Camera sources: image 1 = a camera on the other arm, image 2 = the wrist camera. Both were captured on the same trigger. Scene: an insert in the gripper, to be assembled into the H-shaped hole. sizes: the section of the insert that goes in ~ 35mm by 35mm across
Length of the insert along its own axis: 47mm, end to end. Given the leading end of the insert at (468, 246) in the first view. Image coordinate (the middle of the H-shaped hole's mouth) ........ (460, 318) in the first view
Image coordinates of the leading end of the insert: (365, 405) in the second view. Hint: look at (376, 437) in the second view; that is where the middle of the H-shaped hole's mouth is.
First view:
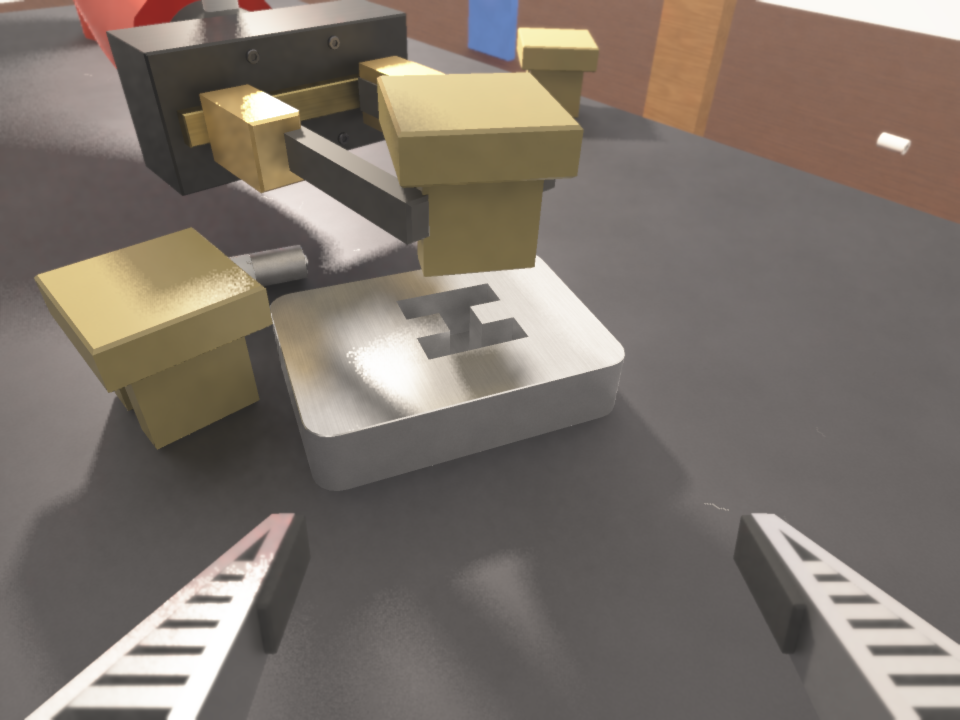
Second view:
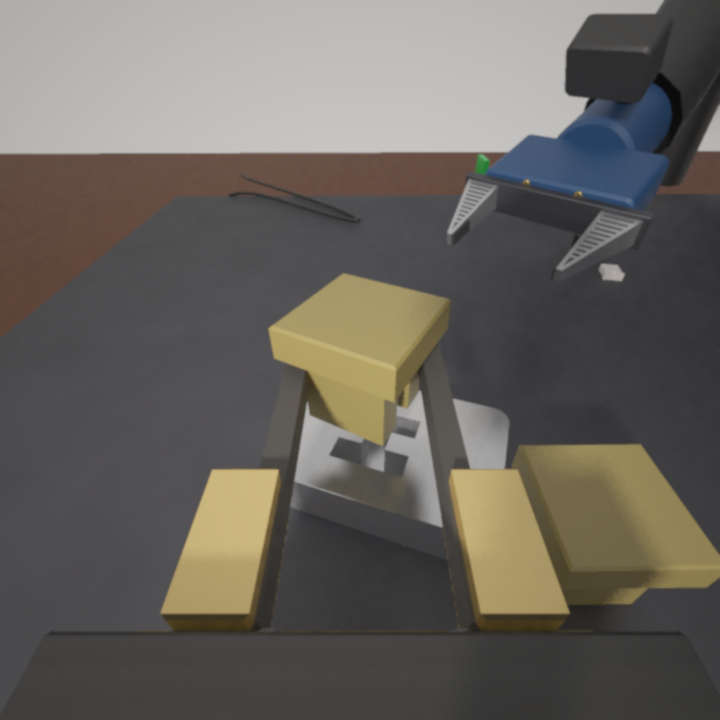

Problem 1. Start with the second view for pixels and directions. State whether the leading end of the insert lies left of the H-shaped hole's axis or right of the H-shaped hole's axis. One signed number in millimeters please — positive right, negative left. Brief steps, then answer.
Lower end at (365, 405), H-shaped hole at (376, 437)
Gap along the axis ≈ 24.9 mm
Pushed straight in, it lands at (365, 442)
Its miss has a component of 11.1 px left
Scale that way ≈ 2.07 px/mm
Offset = 11.1 / 2.07 = 5.4 mm
Answer: -5.4
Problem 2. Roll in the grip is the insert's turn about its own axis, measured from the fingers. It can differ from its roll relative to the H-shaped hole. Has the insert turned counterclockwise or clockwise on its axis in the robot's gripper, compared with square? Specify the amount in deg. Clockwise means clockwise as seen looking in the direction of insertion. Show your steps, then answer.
Across its lower end, its midline runs from (333, 392) to (399, 418)
Square in the fingers, that would run from (327, 405) to (403, 404)
So it's rolled about 29° clockwise
Answer: clockwise, 29°
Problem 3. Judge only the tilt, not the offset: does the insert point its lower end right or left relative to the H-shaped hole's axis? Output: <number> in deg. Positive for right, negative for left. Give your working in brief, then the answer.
Lower end at (365, 405)
30 mm back along its center line: (364, 349)
If it were straight, that would be at (365, 350)
The difference has a component of 0.6 px left
At about 2.56 px/mm, that's 0.6 / 2.56 = 0.2 mm
Its back end leans asin(0.2 / 30) = 0° that way
Answer: 0
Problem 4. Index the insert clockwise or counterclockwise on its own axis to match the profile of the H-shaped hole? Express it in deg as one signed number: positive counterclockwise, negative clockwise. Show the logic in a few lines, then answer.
Across its lower end, its midline runs from (333, 392) to (399, 418)
Matched to the H-shaped hole, that would run from (330, 396) to (402, 414)
So it's rolled about 10° clockwise
Answer: +10
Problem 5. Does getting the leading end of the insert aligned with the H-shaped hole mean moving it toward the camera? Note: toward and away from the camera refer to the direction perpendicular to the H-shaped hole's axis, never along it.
no
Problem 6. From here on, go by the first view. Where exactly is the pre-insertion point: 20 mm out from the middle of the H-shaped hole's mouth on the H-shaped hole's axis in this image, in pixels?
(461, 268)
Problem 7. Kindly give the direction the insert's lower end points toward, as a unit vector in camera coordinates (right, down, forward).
[-0.04, 0.78, 0.63]
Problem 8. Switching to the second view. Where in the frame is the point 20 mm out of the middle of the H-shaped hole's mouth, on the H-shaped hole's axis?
(377, 408)
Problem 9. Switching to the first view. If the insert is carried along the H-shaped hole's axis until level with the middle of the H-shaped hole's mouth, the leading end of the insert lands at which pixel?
(466, 308)
